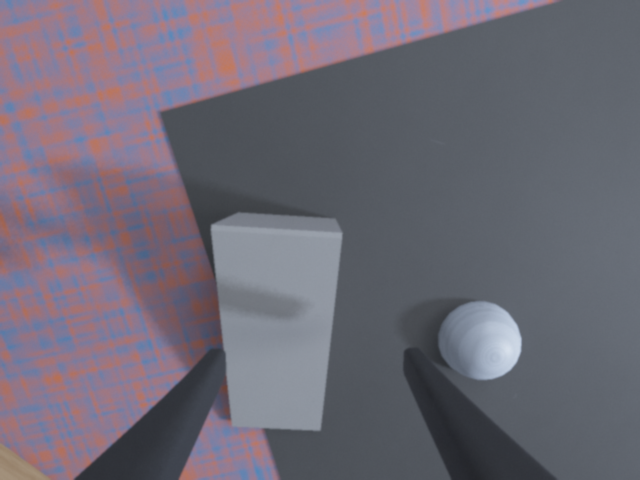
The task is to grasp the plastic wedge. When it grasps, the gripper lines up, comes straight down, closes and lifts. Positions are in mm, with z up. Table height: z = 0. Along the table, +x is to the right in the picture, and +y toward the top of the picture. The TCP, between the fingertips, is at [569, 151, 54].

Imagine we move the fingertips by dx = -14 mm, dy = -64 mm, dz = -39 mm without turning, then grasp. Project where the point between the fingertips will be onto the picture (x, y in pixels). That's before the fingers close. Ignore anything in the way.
[286, 440]

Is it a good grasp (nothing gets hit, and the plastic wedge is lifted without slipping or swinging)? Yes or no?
No

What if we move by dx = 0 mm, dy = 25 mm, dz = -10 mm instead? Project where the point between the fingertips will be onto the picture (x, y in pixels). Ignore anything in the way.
[314, 284]

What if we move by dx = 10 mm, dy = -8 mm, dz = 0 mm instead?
[343, 382]

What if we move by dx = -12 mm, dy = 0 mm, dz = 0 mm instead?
[280, 361]

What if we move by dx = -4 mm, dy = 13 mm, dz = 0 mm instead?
[302, 325]

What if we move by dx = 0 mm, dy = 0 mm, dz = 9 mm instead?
[315, 375]

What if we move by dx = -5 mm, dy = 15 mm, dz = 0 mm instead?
[301, 320]

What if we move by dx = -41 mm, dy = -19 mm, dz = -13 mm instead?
[212, 387]
